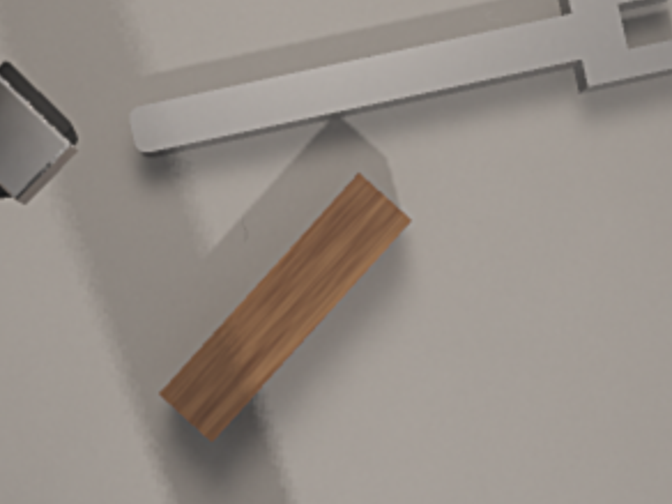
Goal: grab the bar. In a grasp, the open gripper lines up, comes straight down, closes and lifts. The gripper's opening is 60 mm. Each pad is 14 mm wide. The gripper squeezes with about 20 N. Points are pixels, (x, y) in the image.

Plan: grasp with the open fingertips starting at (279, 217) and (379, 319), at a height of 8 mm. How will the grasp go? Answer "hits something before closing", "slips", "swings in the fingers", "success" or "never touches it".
success
